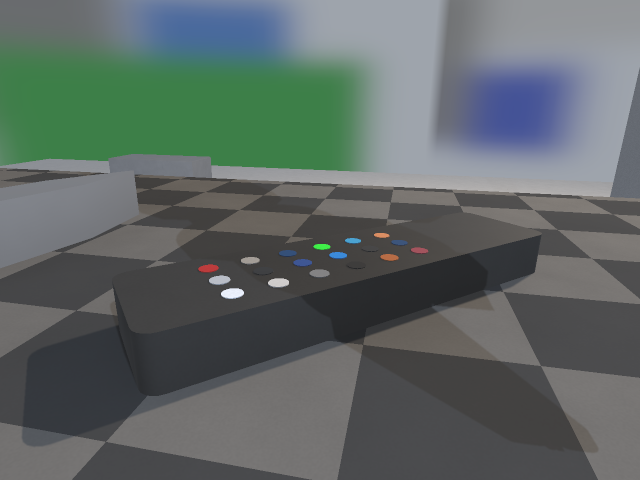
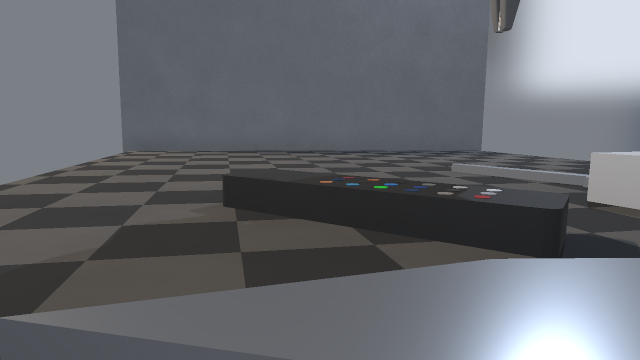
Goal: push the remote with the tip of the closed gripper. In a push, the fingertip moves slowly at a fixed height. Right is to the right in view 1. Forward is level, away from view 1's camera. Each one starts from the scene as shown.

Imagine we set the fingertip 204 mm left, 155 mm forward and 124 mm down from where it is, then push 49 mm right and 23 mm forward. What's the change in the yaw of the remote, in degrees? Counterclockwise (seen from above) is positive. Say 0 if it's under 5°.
0

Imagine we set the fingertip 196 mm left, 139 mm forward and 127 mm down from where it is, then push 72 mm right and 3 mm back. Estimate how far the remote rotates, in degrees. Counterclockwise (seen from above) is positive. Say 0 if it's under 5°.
22

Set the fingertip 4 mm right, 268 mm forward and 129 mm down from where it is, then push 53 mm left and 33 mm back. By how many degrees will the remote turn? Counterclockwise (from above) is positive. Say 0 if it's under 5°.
0
